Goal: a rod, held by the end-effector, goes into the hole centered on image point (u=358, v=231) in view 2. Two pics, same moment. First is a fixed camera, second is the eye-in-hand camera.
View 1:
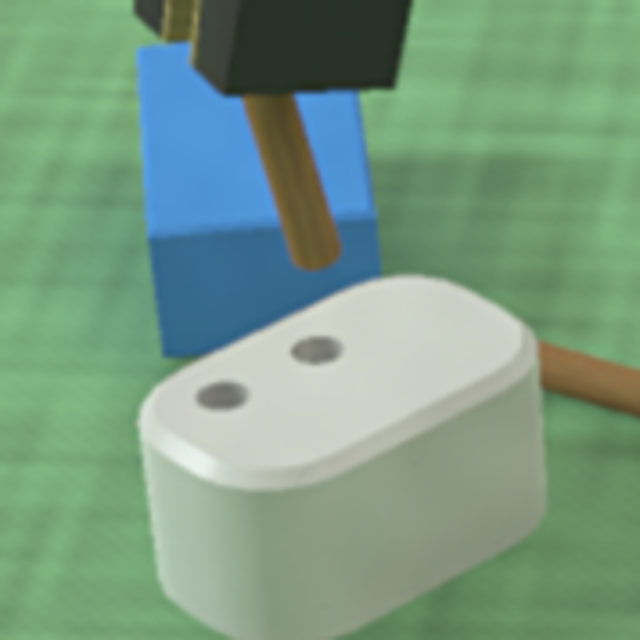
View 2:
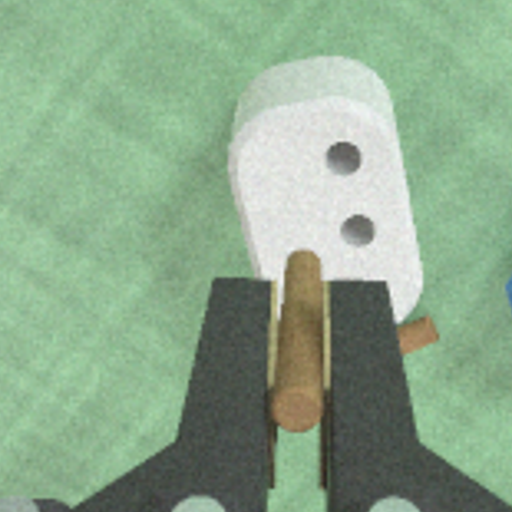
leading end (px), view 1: (318, 257)
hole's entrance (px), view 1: (317, 350)
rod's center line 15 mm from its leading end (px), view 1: (275, 119)
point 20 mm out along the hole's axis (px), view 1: (298, 159)
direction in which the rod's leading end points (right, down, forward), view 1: [0.16, 0.69, 0.70]
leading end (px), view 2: (303, 265)
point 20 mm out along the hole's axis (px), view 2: (364, 304)
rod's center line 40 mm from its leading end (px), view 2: (297, 397)
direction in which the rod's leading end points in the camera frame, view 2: [-0.03, -0.32, 0.95]
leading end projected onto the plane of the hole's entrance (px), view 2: (304, 215)
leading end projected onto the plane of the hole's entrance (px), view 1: (331, 394)
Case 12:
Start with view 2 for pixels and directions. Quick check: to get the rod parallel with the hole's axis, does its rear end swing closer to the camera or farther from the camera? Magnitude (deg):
farther, 11°
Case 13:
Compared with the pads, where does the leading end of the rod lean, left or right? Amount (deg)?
right, 1°
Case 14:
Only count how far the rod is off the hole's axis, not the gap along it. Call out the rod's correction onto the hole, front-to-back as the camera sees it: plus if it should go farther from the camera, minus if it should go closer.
+2.8 mm
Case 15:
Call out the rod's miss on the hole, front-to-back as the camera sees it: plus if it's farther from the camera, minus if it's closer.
-2.8 mm
